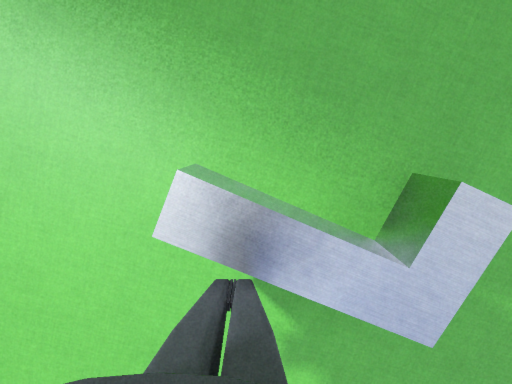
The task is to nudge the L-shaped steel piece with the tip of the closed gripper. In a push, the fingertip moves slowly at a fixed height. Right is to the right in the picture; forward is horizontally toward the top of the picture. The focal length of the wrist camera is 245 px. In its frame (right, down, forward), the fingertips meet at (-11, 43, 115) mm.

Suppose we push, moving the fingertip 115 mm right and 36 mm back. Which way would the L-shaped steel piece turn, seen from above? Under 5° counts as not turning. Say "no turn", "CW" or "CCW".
no turn

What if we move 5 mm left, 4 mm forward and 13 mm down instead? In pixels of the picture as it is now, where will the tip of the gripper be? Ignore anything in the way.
(225, 261)
